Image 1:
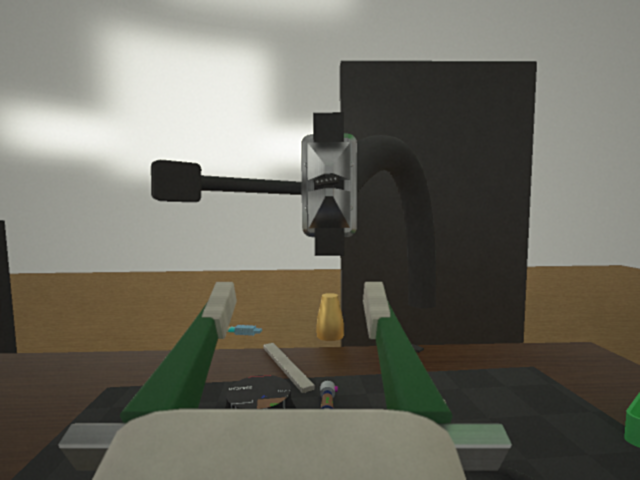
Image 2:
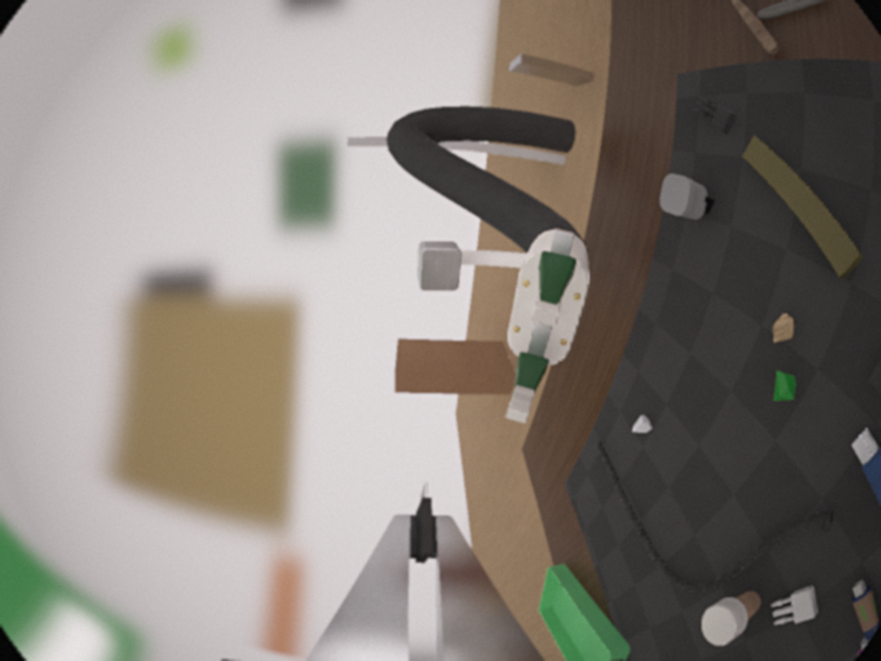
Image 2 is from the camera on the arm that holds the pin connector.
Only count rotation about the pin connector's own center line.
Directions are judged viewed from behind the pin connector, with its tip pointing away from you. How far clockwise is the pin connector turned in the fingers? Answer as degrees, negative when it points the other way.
+8
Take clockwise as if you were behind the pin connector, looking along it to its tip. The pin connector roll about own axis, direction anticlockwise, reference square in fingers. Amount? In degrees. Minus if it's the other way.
-8
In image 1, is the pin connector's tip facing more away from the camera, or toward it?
Toward
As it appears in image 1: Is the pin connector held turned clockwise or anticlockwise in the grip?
Anticlockwise
